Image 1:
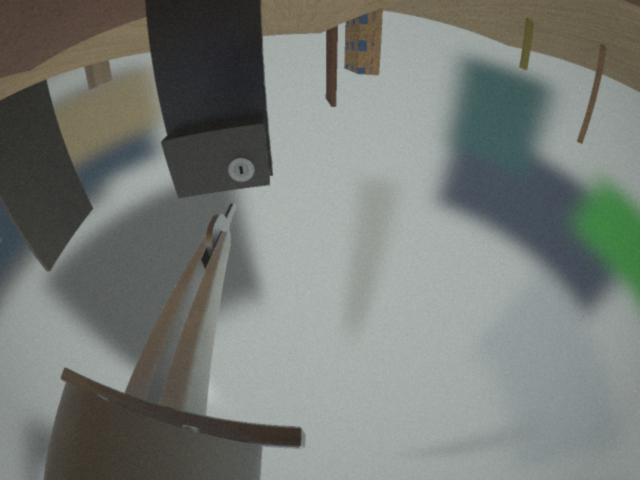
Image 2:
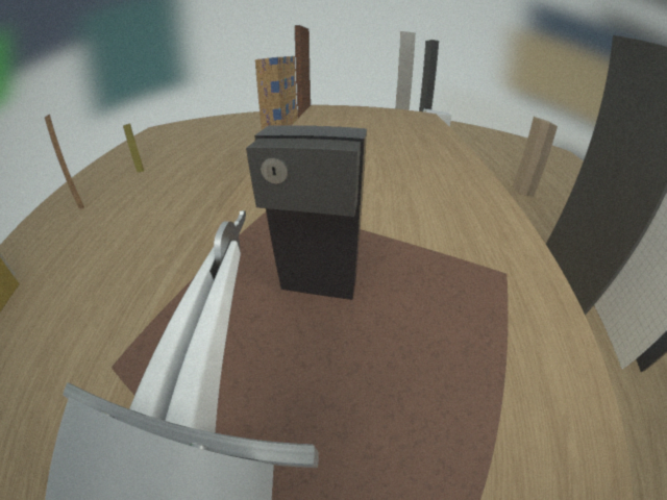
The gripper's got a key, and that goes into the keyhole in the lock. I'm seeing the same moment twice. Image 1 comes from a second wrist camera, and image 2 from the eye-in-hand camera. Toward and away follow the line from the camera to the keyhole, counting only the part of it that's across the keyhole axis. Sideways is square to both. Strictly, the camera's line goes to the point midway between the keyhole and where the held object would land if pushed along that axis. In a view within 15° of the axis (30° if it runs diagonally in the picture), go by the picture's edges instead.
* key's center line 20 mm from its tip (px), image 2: (234, 233)
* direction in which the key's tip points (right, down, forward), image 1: [0.00, -0.67, 0.74]
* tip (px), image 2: (243, 211)
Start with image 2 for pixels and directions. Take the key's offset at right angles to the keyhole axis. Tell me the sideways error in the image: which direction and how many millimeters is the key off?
Right, 1.3 mm
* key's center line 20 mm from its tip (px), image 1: (225, 225)
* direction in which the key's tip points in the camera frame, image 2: [0.00, -0.67, 0.74]
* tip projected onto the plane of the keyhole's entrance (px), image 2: (274, 173)
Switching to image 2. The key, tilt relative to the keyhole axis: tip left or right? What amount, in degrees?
left, 8°
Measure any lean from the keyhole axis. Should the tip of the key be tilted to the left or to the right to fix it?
The tip should be tilted to the right.
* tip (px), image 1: (234, 204)
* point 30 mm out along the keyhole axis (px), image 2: (257, 191)
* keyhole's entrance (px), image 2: (274, 171)
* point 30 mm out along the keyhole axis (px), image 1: (237, 190)
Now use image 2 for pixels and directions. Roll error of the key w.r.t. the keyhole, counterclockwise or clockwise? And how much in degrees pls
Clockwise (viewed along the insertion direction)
Can't tell exactly from this view: probably between 18° clockwise and 13° counterclockwise. I'd look again from closer, or from another side.
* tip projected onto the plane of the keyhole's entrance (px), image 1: (240, 168)
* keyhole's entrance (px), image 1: (241, 170)
